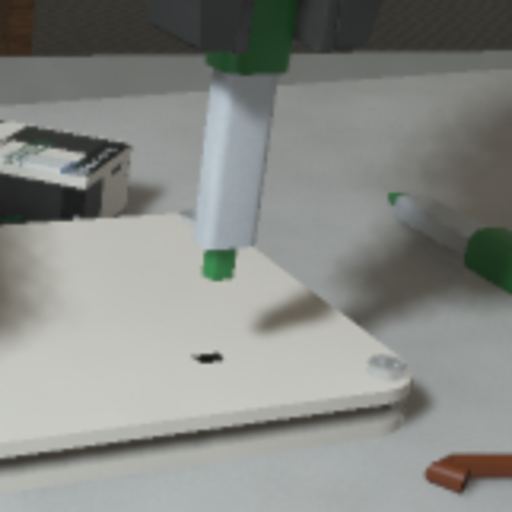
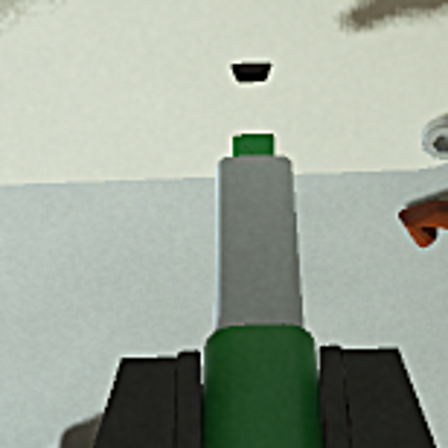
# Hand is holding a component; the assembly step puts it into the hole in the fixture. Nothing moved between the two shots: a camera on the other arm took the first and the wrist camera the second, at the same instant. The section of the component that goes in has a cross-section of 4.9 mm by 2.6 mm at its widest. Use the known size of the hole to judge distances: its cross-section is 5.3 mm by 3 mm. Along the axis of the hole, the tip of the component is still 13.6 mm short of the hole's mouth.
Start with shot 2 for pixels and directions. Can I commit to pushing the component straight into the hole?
Yes. It's lined up and straight, so push it straight in.

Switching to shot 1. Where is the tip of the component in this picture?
(219, 277)

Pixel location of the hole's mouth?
(209, 358)

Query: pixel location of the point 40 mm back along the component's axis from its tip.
(253, 7)

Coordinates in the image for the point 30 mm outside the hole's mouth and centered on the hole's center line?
(232, 172)

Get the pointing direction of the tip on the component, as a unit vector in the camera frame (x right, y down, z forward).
[-0.07, 0.90, 0.42]

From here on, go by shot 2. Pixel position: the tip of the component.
(253, 142)

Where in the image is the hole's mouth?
(251, 72)

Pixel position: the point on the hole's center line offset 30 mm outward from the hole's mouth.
(256, 243)

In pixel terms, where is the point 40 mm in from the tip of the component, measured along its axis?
(262, 433)

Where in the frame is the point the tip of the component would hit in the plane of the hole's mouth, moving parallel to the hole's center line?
(251, 72)

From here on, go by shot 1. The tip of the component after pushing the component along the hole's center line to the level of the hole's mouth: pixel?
(209, 358)
